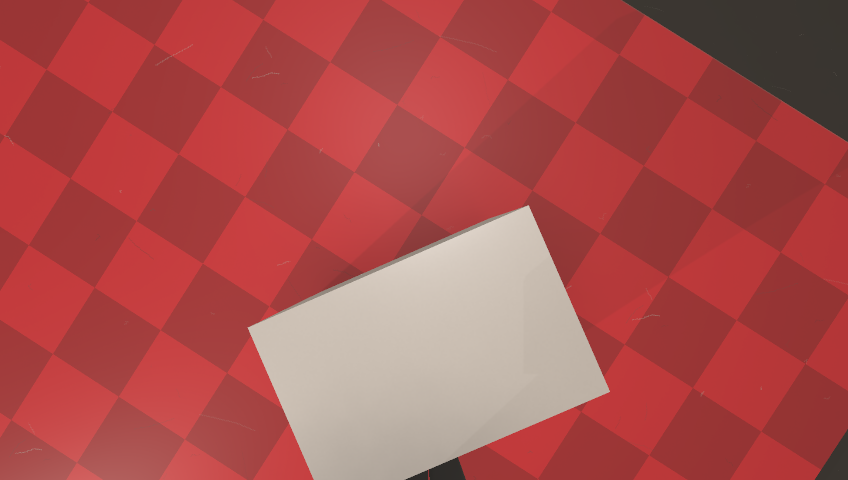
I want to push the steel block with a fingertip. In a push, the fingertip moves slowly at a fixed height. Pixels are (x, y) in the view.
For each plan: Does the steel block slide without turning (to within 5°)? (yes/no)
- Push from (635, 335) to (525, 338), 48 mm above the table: yes
